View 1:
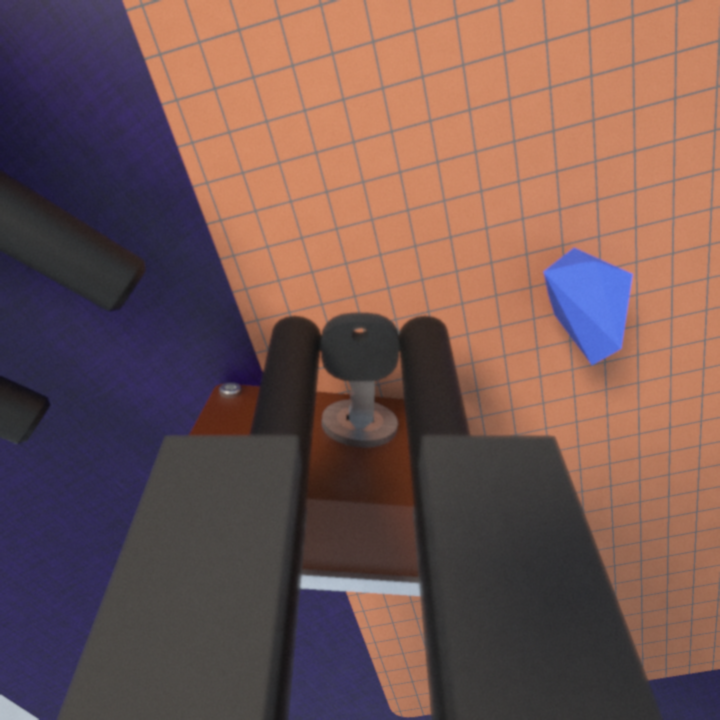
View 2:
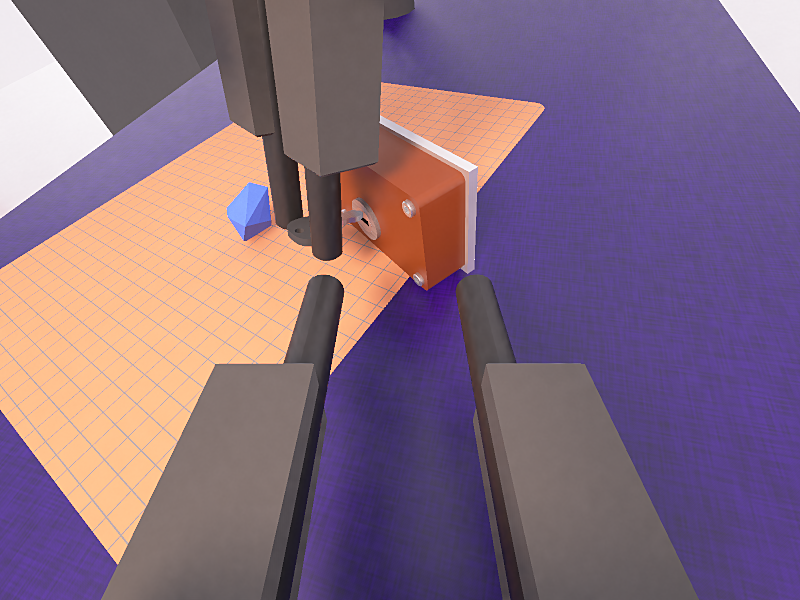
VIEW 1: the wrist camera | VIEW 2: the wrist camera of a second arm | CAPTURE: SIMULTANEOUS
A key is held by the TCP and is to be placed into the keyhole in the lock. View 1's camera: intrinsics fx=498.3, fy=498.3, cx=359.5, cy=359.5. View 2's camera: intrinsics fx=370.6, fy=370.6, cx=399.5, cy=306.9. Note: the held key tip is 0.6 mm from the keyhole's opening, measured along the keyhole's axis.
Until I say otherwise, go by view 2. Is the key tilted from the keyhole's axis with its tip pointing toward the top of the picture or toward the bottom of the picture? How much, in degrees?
down, 9°

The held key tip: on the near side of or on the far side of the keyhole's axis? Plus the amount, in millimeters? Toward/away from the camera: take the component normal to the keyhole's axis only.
near side, 2.8 mm

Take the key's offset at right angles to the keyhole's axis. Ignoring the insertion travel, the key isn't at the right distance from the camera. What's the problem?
It's too close to the camera.

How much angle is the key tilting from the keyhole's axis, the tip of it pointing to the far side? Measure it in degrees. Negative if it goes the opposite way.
15

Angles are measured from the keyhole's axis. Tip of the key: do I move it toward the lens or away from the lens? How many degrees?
Toward the lens, 15°
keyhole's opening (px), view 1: (360, 418)
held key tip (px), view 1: (360, 424)
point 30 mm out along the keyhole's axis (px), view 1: (371, 320)
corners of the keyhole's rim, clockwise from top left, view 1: (346, 414), (373, 416), (374, 422), (346, 420)
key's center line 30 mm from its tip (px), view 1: (360, 340)
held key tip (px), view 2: (361, 213)
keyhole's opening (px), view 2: (364, 220)
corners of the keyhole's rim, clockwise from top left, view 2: (359, 213), (368, 221), (369, 226), (360, 219)
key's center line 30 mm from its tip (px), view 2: (306, 232)
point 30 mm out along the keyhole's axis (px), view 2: (310, 250)
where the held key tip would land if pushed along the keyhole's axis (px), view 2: (362, 213)
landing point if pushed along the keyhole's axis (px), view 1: (359, 426)
